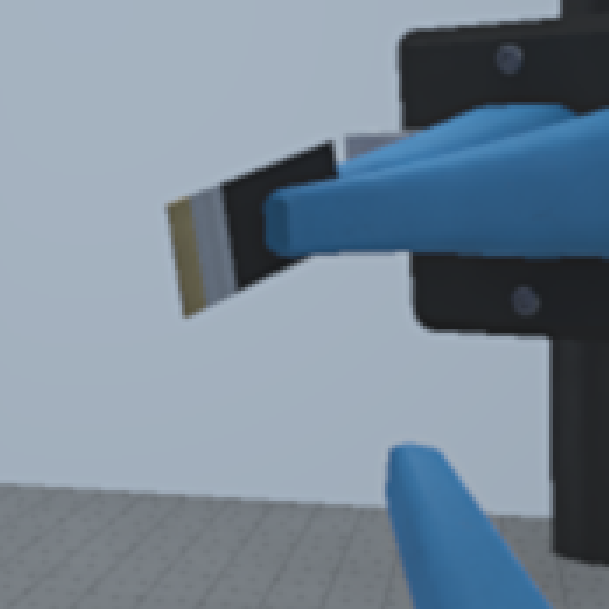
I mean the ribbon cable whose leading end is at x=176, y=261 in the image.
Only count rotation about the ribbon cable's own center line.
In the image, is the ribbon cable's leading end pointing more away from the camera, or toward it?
toward
